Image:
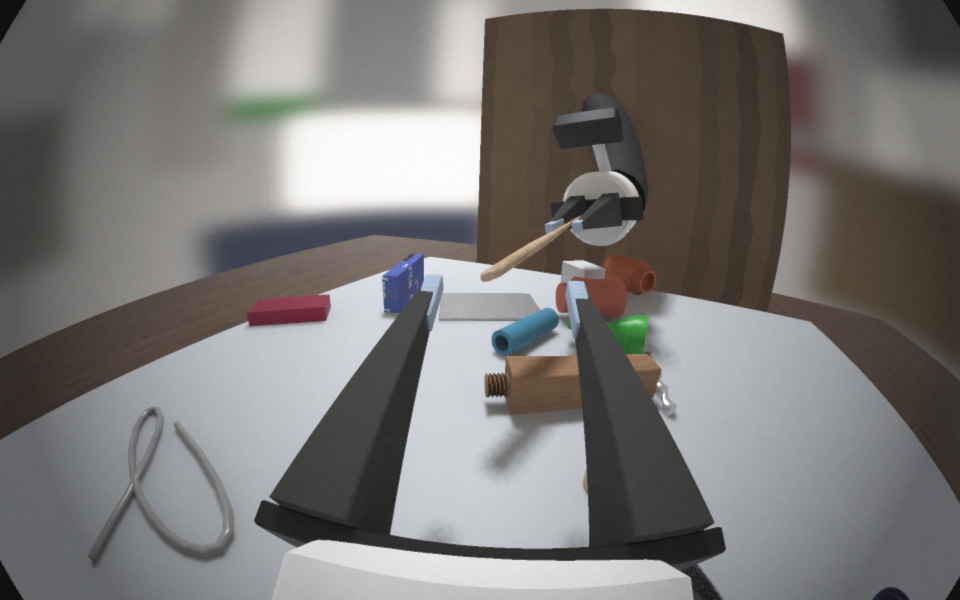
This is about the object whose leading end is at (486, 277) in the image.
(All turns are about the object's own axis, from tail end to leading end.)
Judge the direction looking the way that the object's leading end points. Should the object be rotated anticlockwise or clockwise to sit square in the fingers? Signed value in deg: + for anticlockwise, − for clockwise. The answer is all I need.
19.3
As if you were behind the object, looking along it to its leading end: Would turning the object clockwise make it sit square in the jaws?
no
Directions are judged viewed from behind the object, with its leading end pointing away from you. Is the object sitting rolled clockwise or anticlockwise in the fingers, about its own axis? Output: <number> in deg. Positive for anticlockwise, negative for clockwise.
-19.3
